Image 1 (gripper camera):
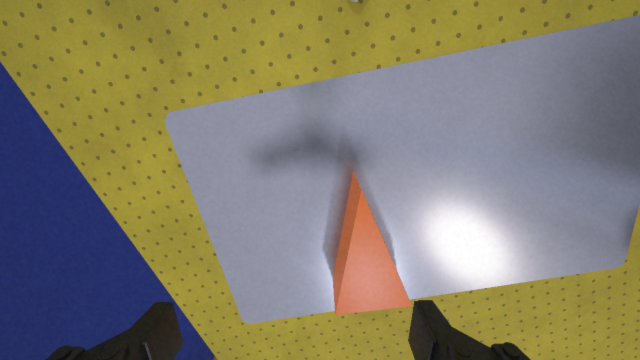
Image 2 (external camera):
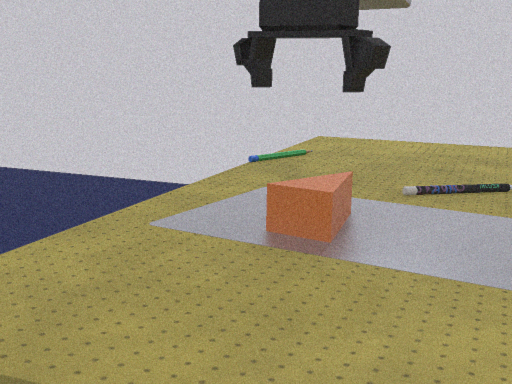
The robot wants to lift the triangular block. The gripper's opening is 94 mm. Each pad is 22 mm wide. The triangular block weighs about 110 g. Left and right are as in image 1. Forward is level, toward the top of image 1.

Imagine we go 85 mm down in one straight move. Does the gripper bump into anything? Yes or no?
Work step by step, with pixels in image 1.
Path of the gripper's tip: [295, 321] to [305, 219]
Height above the table: 112 mm to 27 mm
After 73 mm, a finger hits the triangular block at [375, 221].
Answer: Yes
